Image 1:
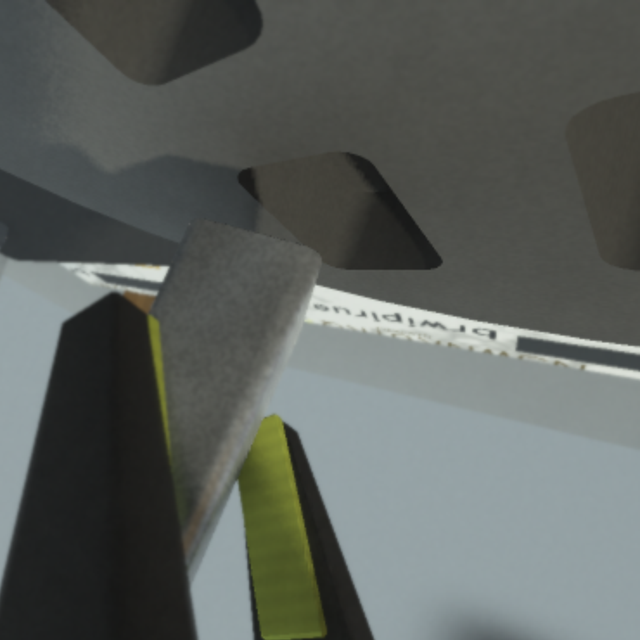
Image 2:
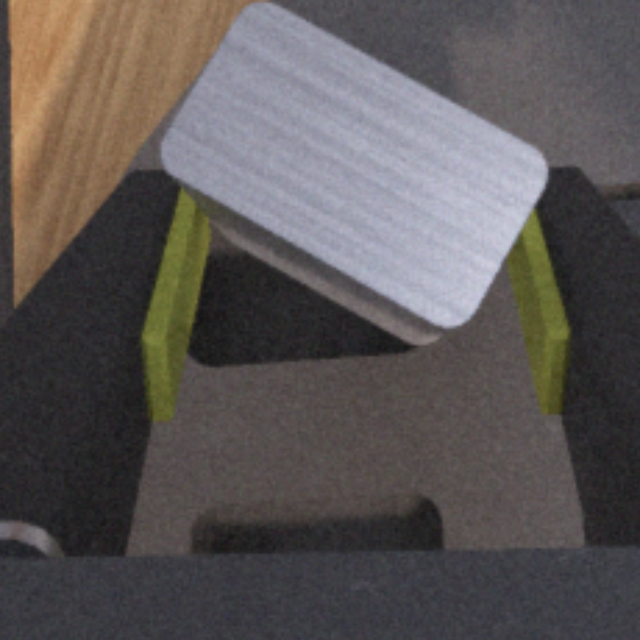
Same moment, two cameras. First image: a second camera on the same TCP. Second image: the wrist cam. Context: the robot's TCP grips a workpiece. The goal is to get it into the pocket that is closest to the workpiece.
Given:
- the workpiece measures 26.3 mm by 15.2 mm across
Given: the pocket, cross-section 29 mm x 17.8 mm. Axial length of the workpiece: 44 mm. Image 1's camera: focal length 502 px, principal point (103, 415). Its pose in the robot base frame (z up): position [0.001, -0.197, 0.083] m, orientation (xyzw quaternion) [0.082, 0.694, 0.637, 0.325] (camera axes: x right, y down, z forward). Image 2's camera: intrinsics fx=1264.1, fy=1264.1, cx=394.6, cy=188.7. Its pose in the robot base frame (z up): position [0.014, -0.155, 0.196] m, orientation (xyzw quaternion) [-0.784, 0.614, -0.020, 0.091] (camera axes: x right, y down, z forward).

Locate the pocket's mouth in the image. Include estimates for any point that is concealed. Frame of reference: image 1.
(341, 222)
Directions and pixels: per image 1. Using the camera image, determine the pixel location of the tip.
(251, 284)
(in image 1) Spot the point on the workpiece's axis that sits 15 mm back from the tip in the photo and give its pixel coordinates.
(206, 388)
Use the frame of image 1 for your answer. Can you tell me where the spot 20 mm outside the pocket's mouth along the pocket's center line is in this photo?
(288, 363)
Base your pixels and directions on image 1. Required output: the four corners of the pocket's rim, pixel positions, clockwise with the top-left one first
(226, 172), (360, 146), (450, 270), (330, 269)
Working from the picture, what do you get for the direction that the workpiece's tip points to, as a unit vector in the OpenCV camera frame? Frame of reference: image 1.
[0.41, -0.91, 0.06]
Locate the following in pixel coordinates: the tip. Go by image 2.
(355, 231)
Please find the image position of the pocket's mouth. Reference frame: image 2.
(302, 284)
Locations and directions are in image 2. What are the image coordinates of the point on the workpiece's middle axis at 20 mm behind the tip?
(355, 206)
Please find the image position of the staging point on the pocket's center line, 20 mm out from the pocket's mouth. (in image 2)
(272, 266)
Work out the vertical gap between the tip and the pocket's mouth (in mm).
12.4
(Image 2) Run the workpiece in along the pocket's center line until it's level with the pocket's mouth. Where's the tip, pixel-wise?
(367, 245)
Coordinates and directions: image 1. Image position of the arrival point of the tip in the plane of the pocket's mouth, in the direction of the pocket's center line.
(285, 194)
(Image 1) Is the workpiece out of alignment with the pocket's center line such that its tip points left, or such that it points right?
right
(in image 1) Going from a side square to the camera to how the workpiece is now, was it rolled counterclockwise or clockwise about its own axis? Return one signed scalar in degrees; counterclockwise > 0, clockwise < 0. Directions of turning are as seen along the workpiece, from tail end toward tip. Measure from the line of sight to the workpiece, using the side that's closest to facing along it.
9
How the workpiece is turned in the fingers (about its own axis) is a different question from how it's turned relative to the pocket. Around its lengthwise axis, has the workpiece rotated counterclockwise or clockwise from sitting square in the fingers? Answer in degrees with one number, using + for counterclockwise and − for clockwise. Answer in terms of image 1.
-30
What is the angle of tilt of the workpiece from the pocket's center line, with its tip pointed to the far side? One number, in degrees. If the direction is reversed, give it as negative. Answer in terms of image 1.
6
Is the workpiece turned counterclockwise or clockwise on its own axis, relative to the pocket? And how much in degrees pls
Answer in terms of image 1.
33 deg clockwise
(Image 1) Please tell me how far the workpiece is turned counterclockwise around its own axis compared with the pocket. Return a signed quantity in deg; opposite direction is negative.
-33
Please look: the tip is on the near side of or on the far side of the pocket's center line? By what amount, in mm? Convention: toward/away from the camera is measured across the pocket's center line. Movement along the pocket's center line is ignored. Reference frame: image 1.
3.8 mm to the near side
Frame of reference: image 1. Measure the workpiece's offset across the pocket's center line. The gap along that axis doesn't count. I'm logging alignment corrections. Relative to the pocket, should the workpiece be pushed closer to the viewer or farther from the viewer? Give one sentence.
It should be pushed farther from the viewer.
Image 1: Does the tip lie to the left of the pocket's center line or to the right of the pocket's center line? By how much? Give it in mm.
8.0 mm left
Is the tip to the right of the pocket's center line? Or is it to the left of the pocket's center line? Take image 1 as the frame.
left
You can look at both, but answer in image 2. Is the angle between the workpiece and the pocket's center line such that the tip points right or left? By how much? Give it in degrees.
6 deg left
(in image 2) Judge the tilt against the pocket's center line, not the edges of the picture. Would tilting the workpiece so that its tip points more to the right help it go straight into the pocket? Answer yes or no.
yes
